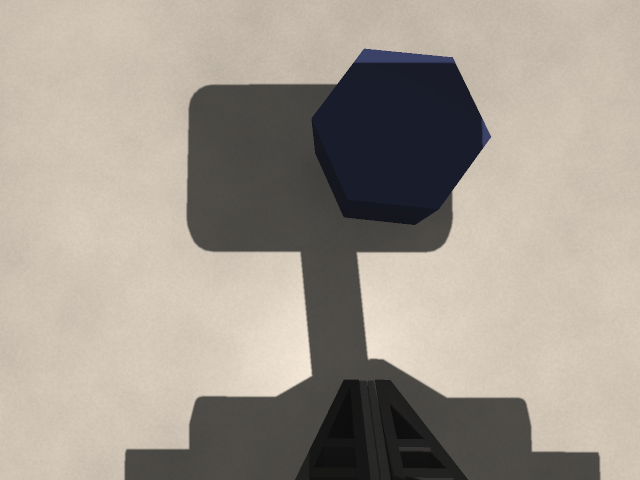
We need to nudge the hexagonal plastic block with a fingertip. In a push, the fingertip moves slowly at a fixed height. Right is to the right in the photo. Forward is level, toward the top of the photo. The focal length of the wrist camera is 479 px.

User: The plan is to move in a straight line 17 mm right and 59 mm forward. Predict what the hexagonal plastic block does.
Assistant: It slides, and turns counterclockwise by about 20° (seen from above).

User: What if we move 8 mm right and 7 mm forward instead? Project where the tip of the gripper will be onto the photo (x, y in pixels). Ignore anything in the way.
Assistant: [394, 382]

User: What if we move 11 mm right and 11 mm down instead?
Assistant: [401, 397]
